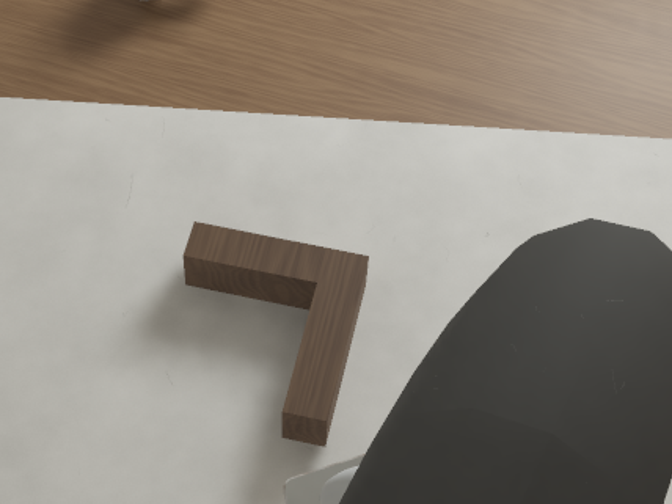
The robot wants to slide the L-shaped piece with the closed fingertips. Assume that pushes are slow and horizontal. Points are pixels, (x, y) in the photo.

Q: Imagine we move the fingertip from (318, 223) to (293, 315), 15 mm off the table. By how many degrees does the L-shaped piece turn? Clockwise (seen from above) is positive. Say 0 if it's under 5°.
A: 0
